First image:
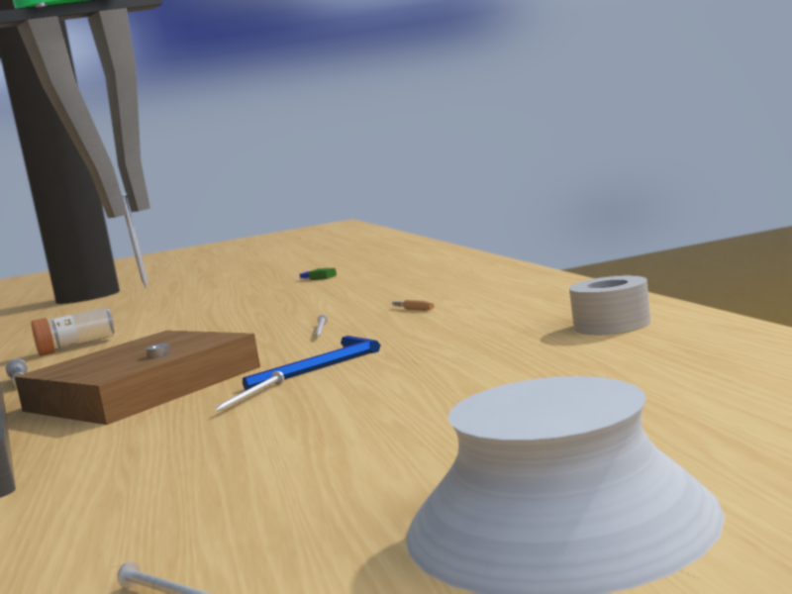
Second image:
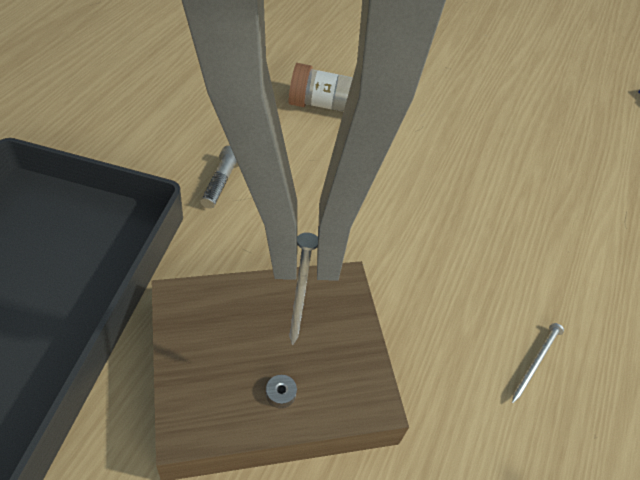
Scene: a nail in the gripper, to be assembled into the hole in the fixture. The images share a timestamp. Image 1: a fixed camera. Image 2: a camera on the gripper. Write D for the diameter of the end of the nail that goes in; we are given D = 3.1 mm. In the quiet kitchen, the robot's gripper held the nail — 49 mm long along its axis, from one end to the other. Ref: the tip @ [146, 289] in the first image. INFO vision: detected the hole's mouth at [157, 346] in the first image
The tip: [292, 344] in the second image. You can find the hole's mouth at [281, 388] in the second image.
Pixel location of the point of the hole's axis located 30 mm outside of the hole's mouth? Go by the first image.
[145, 289]
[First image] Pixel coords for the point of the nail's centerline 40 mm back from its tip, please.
[127, 212]
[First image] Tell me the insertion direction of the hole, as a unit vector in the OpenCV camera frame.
[0.15, 0.97, 0.17]
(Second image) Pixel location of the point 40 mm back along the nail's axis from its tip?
[304, 262]
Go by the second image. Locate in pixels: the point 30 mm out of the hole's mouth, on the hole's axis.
[286, 351]
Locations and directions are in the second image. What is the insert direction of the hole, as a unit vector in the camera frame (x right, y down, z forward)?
[-0.11, 0.62, 0.78]
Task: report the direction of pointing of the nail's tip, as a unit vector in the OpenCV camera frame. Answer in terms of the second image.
[-0.12, 0.74, 0.66]
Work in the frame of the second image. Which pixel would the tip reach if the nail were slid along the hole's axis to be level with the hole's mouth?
[286, 381]
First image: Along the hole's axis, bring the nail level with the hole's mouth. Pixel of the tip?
[158, 345]
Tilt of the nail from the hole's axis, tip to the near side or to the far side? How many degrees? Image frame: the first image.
near side, 9 degrees
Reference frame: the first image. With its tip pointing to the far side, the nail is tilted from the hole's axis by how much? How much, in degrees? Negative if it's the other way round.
-9
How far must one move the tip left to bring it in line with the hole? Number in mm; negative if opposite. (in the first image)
0.6
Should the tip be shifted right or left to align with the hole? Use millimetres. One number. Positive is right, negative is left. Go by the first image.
-0.6
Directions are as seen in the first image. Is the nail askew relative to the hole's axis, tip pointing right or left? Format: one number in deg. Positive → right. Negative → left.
3
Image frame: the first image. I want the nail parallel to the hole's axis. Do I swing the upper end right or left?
right
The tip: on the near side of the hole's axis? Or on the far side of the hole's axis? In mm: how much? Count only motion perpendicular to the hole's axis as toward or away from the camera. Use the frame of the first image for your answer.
far side, 3.7 mm
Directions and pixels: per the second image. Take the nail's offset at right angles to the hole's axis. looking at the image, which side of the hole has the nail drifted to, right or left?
right
